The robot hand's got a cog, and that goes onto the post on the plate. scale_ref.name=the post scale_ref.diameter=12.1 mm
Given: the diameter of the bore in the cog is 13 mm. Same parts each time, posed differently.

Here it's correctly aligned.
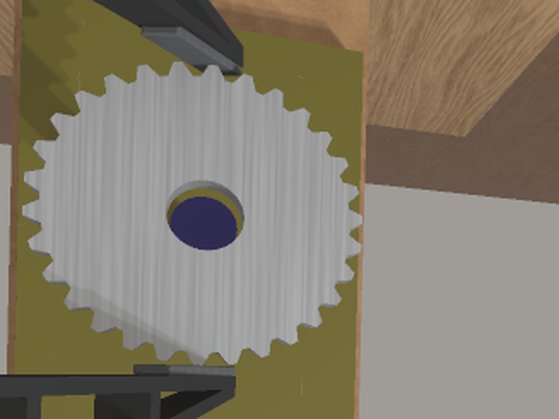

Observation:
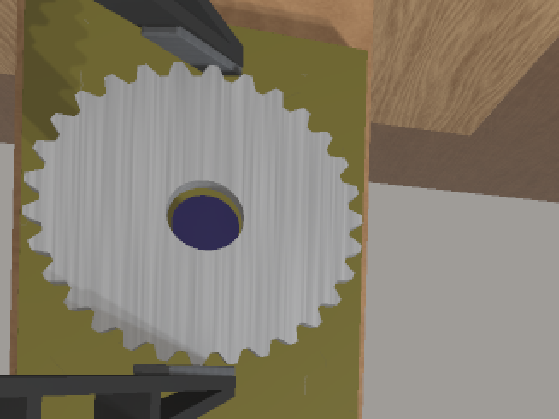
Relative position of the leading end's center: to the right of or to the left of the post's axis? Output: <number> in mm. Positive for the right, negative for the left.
-0.3

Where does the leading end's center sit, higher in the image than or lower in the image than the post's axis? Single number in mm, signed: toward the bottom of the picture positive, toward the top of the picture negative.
0.0

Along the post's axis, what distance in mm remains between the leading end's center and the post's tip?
Can't tell exactly when looking along the axis: about 0 to 11 mm. A look from the side would settle it.

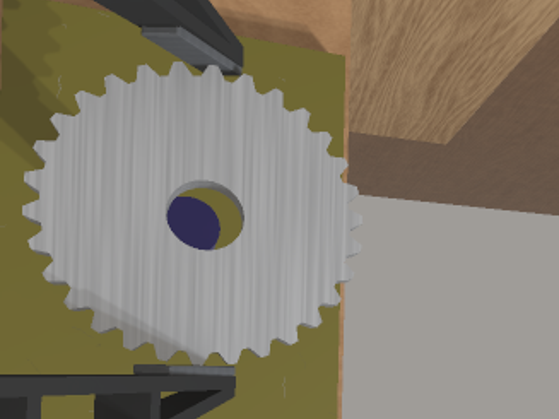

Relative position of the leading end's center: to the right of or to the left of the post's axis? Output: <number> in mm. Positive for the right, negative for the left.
2.8

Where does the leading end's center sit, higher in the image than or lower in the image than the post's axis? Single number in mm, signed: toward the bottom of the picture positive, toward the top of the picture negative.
0.3

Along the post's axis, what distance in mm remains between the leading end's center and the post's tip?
Can't tell exactly when looking along the axis: about 0 to 15 mm. A look from the side would settle it.

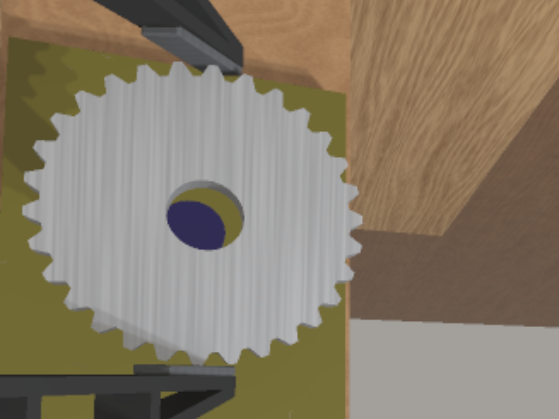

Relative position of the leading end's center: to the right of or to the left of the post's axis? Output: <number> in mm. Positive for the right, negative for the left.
2.1

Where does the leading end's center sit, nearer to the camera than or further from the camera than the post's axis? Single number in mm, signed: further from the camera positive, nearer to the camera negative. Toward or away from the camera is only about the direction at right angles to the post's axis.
0.4

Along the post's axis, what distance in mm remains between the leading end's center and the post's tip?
6.4 mm

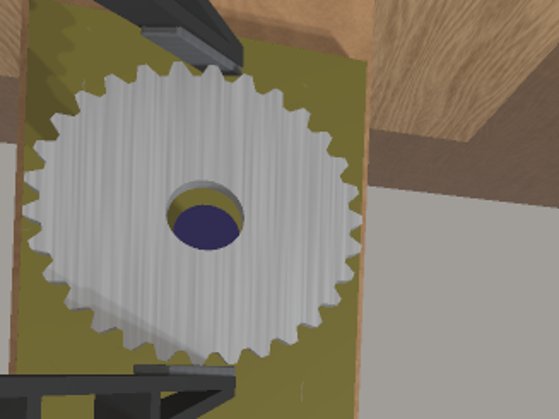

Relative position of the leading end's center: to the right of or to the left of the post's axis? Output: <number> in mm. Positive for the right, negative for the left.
-0.5

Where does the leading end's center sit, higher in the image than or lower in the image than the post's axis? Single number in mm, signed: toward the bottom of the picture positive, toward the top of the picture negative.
-1.4

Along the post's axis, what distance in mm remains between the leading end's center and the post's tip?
Can't tell exactly when looking along the axis: about 0 to 14 mm. A look from the side would settle it.

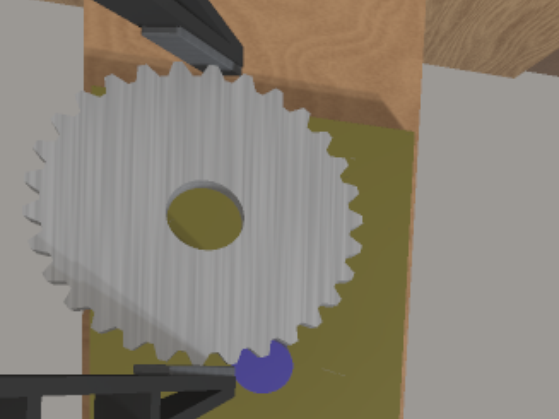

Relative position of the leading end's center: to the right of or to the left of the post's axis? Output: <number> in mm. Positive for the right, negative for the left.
-8.2

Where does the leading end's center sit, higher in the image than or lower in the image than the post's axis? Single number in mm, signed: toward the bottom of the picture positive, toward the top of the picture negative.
-31.0

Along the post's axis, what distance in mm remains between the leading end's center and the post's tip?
Can't tell exactly when looking along the axis: about 0 to 18 mm. A look from the side would settle it.

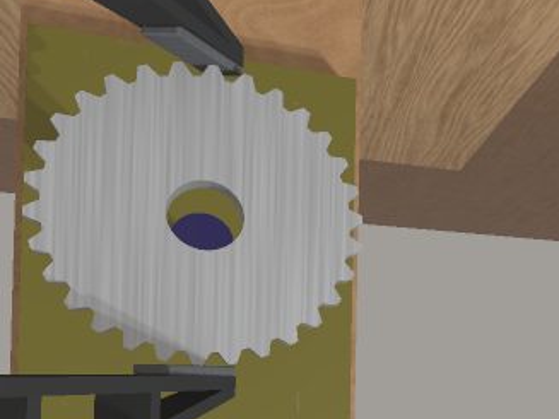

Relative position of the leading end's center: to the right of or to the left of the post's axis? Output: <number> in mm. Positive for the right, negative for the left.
0.3

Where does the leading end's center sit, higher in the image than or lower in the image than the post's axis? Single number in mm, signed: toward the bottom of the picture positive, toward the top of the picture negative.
-1.5

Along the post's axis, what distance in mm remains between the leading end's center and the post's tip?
Can't tell exactly when looking along the axis: about 0 to 21 mm. A look from the side would settle it.
